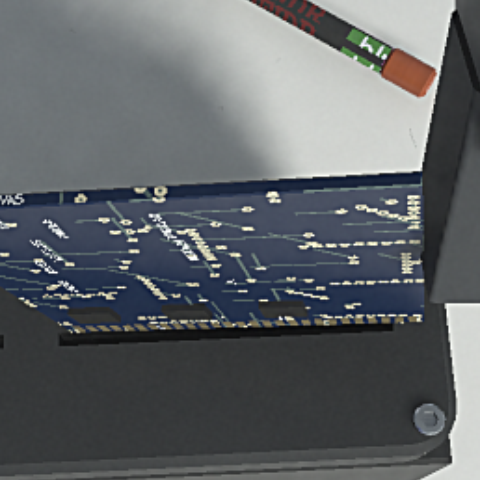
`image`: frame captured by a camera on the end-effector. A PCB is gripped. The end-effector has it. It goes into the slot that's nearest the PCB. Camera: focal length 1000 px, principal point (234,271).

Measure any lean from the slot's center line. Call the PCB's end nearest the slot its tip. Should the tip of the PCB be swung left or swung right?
It should be swung left.
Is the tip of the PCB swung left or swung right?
It's swung right.
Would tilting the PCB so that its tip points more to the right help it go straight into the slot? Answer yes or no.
no
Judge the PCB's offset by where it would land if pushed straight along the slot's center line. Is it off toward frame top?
No
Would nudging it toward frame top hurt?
No
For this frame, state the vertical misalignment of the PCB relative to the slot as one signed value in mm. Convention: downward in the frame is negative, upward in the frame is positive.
-2 mm
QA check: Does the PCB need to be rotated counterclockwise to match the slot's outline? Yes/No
Yes
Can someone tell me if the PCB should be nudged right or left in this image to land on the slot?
It should be nudged left.
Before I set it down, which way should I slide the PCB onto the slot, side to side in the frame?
Left
